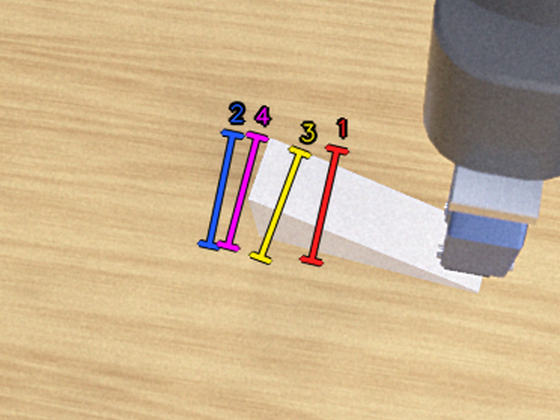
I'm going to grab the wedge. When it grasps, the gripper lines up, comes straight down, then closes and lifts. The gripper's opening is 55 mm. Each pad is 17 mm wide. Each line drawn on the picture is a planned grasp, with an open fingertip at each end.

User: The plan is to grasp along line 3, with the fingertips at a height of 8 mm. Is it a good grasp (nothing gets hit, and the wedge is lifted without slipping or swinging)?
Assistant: Yes
